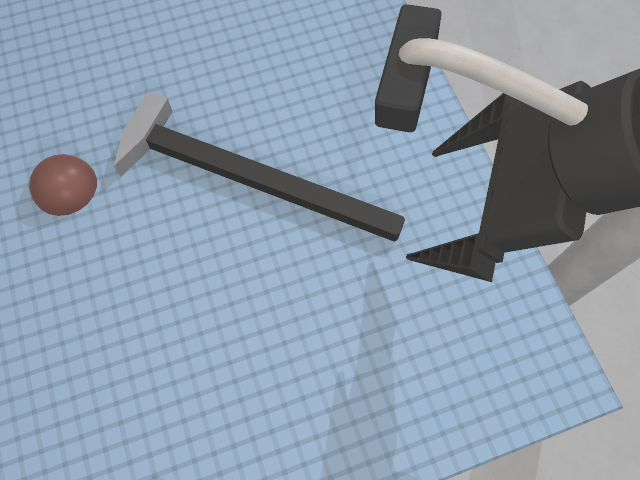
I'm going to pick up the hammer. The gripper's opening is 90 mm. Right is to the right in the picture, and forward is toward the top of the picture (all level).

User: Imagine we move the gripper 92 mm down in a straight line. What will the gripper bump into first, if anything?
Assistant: The table
